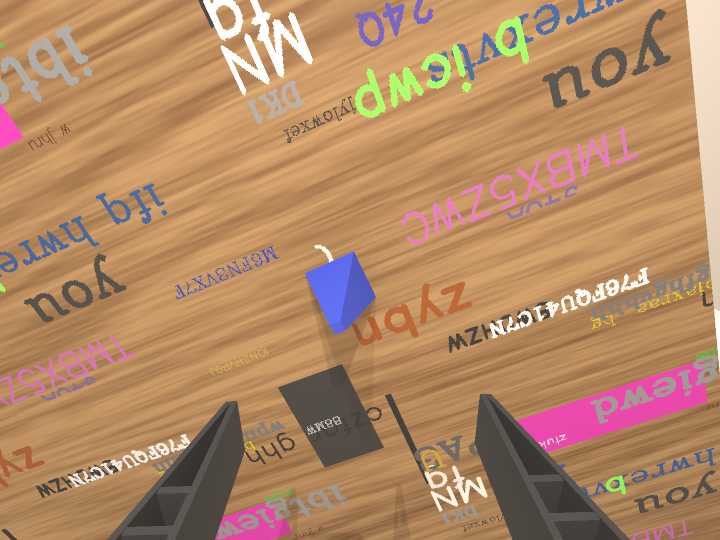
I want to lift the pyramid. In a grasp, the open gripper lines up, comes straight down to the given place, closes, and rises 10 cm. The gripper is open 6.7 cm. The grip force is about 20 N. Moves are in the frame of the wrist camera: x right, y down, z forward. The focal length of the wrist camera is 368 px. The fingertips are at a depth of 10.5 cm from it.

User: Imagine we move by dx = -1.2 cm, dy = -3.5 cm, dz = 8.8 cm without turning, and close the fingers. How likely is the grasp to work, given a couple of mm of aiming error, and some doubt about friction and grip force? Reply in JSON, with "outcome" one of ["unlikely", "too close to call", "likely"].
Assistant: {"outcome": "too close to call"}

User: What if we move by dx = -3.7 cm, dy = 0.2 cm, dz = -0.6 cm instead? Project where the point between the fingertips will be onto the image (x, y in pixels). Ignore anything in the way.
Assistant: (219, 442)

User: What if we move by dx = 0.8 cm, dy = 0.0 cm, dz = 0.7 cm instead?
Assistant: (387, 413)

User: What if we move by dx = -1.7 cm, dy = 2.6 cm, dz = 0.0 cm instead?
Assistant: (301, 512)

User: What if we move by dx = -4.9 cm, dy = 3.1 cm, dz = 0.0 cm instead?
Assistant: (186, 533)
